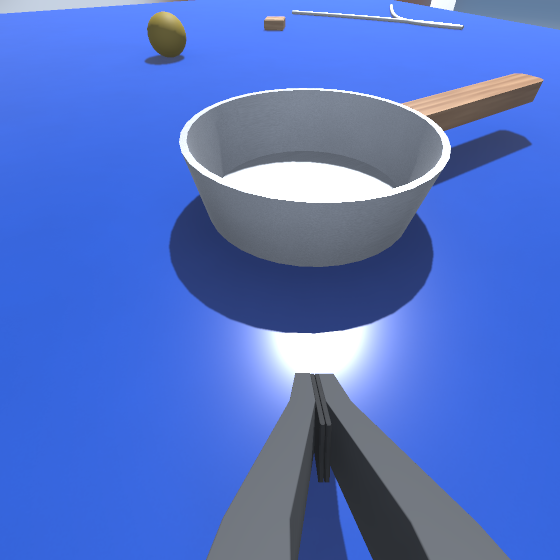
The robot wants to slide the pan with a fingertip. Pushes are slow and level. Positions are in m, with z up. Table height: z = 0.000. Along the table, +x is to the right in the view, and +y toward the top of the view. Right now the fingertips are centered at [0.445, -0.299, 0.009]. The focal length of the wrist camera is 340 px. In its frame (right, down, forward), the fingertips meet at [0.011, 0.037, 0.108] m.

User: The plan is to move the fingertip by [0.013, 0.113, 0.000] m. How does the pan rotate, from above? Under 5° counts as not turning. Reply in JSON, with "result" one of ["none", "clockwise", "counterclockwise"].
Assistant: {"result": "none"}

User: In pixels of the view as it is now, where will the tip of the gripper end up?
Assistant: [322, 199]

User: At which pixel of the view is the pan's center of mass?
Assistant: [326, 171]

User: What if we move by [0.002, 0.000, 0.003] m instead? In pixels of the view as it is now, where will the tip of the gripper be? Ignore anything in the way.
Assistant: [321, 391]
